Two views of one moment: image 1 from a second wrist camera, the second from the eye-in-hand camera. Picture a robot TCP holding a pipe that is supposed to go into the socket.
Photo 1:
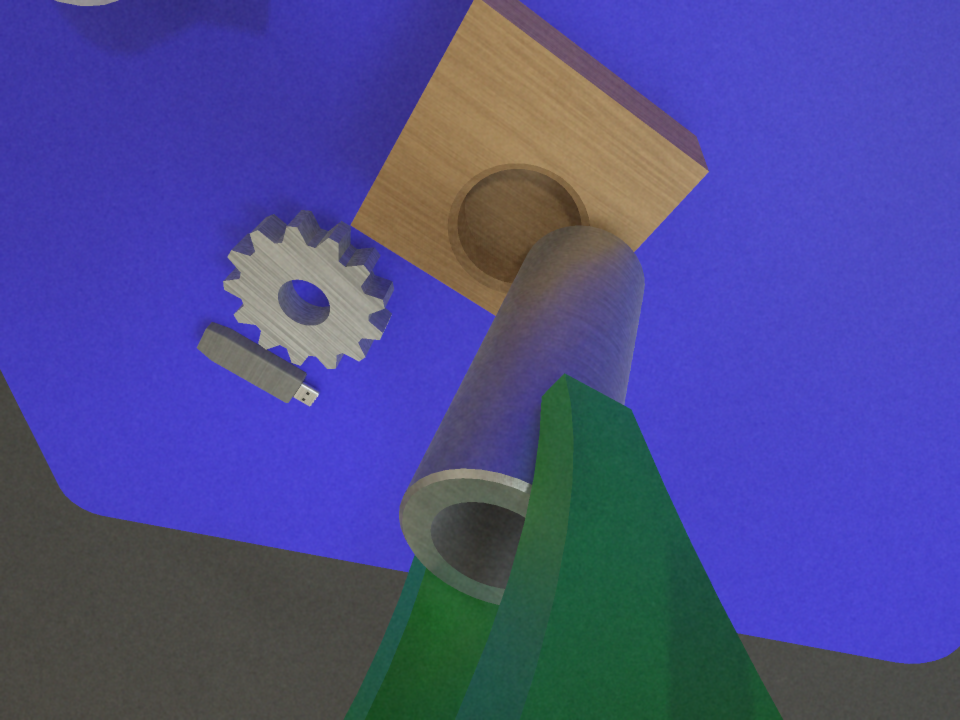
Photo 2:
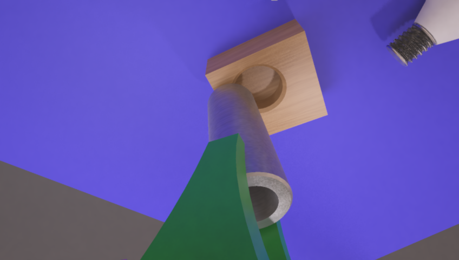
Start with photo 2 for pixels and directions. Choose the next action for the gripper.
Tilt the pipe's back end 6° to the left and 5° away from the viewer, pivoting on its tip. Shift the pipe 0.017 m to the right and 0.006 m toward the viewer. Then push it straight in.
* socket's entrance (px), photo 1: (517, 233)
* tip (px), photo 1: (581, 282)
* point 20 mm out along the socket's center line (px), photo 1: (507, 275)
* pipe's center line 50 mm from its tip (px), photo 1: (535, 419)
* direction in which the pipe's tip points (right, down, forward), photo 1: [0.29, -0.57, 0.77]
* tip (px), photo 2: (231, 105)
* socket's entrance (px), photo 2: (258, 90)
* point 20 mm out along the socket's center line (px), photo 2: (262, 108)
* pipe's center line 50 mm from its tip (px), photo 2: (242, 156)
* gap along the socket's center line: 0.004 m
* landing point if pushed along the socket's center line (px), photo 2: (231, 102)
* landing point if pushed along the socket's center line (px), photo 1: (582, 274)
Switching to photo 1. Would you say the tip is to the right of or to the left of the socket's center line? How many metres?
right, 0.016 m
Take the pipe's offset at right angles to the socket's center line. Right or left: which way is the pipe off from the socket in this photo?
It's off to the right.
